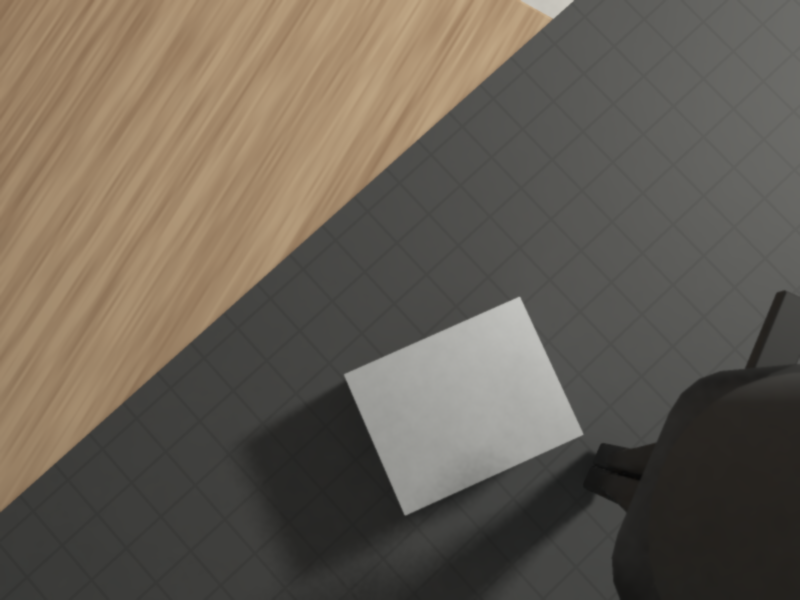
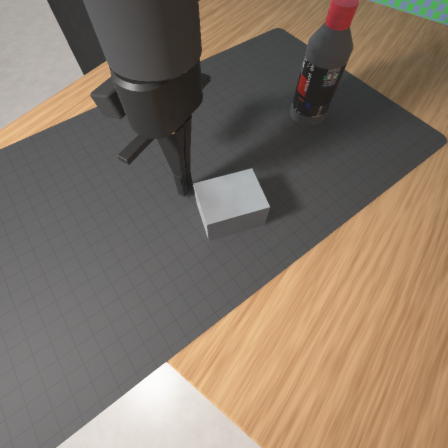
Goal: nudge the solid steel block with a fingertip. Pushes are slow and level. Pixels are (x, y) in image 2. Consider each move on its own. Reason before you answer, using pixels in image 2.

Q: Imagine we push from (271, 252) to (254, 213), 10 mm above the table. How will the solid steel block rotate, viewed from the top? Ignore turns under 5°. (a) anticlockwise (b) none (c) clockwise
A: Center of mass: (230, 205)
Looking along the push, its line passes 26 mm right of the center of mass.
Pushing on the right turns it counterclockwise.
Answer: a

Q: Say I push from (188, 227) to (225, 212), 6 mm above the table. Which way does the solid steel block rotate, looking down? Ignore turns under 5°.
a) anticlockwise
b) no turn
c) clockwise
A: Center of mass: (230, 205)
Looking along the push, its line passes 1 mm left of the center of mass.
That leaves almost no lever to turn it.
Answer: b

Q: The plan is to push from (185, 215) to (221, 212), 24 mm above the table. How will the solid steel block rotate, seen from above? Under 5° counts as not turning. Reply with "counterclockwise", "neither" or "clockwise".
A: Center of mass: (230, 205)
Looking along the push, its line passes 10 mm right of the center of mass.
Pushing on the right turns it counterclockwise.
Answer: counterclockwise

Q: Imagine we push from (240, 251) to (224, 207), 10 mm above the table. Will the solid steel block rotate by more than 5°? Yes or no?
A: Center of mass: (230, 205)
Looking along the push, its line passes 6 mm left of the center of mass.
Pushing on the left turns it clockwise.
Answer: Yes

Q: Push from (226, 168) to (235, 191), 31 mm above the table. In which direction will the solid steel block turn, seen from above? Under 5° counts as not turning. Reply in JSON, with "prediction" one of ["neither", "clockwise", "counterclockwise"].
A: Center of mass: (230, 205)
Looking along the push, its line passes 9 mm left of the center of mass.
Pushing on the left turns it clockwise.
Answer: {"prediction": "clockwise"}
